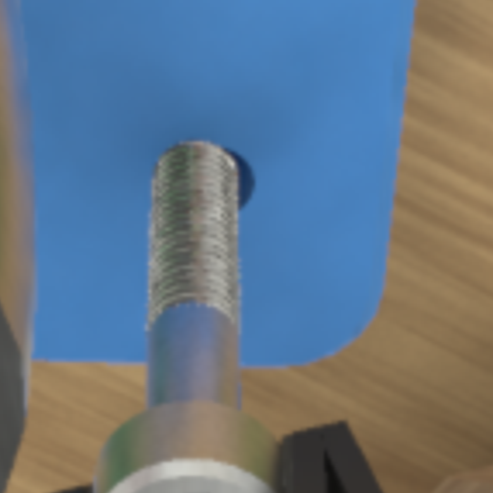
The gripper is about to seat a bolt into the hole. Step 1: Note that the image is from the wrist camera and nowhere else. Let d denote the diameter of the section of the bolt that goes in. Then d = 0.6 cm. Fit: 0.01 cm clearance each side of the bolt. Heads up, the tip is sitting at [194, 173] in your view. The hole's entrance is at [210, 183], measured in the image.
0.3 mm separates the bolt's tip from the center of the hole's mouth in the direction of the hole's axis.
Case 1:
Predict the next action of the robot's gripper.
Shift the bolt 1.1 mm to the right and 1.1 mm away from the viewer. Then guide it straight in.
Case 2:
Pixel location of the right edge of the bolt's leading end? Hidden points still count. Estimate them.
[235, 172]
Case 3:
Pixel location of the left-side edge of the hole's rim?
[165, 185]
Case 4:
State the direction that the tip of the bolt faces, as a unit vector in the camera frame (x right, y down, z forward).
[0.00, -0.38, 0.93]
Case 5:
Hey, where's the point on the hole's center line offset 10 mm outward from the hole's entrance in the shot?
[214, 273]
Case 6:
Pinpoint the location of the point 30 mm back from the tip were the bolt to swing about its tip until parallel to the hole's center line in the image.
[206, 478]
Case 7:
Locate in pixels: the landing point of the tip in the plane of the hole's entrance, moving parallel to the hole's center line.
[194, 171]
